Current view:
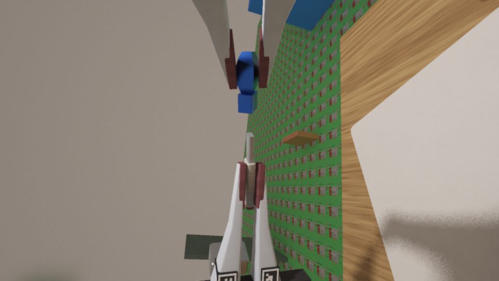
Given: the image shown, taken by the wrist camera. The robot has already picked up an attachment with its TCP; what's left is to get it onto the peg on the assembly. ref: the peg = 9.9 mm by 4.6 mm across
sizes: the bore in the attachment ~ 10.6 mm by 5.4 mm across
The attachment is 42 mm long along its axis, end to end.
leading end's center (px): (247, 110)
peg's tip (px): (250, 134)
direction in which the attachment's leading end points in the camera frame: [-0.01, 0.90, 0.44]
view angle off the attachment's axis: 72°
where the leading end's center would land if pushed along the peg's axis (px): (247, 136)
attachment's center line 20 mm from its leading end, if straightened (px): (248, 83)
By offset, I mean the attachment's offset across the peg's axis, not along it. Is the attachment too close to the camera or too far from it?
Too close
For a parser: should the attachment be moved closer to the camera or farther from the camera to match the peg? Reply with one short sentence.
It should be moved farther from the camera.
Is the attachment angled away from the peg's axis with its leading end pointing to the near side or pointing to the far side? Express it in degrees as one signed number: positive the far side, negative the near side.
2
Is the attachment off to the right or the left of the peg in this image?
The left
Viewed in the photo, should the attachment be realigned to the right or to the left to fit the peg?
Right
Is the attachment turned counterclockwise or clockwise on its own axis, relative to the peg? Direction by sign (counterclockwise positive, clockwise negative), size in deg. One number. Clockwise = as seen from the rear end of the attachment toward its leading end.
-31
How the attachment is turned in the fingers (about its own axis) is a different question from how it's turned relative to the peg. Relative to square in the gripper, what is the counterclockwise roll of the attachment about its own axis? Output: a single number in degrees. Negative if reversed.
-17
